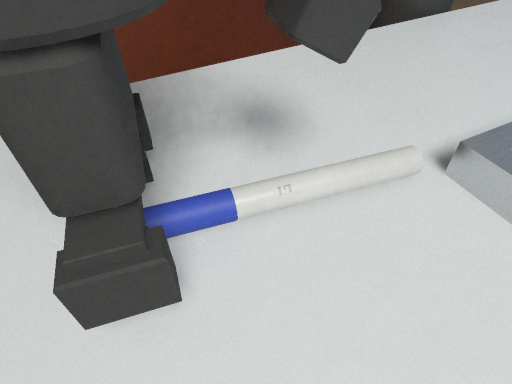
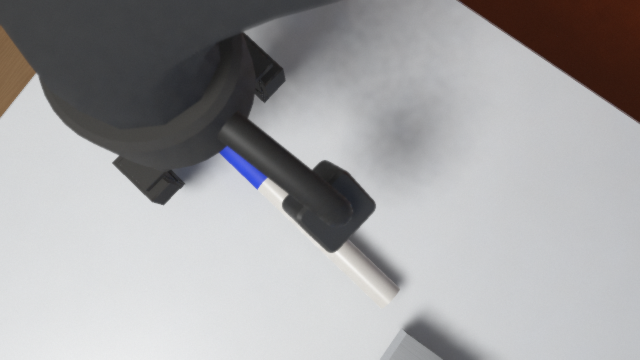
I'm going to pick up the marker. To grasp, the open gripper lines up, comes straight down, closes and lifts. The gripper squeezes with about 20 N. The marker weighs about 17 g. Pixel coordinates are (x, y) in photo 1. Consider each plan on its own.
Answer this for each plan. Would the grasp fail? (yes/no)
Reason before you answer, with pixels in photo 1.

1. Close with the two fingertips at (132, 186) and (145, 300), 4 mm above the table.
Way in: clear.
The fingers overlap it by 12 mm from their tips.
Width at the pads: 15 mm
Once gripped, the pads press on it head-on.
Weight: about 17 g
Center of mass: (290, 189), 68 mm horizontally from the middle of where it's gripped
The pads can hold that.
Answer: no

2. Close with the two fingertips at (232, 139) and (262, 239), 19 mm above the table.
Way in: clear.
Between the pads: nothing. They close 3 mm short of it.
Answer: yes
